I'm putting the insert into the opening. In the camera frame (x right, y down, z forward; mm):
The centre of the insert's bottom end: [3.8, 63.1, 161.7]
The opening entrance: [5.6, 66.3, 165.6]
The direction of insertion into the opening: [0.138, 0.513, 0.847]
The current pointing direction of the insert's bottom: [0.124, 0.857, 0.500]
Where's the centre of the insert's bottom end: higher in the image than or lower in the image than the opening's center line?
higher
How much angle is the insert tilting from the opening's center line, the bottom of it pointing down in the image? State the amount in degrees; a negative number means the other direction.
28.3
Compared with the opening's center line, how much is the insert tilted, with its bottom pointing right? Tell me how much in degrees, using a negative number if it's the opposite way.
0.2
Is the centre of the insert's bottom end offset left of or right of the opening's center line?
left
